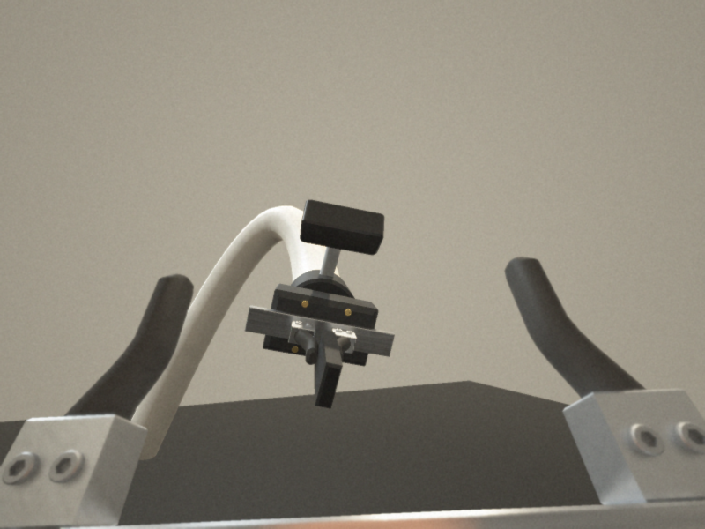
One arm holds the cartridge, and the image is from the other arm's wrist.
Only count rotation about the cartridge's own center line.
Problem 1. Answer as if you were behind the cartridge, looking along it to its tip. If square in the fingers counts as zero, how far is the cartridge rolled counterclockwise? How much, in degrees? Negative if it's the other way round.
2
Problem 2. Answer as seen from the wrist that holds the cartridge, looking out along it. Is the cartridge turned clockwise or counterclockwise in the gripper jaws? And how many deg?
counterclockwise, 2 degrees
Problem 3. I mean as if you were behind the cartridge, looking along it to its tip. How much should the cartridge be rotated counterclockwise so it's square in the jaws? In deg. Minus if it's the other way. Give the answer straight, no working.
-2
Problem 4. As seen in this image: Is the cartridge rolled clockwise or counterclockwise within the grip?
clockwise
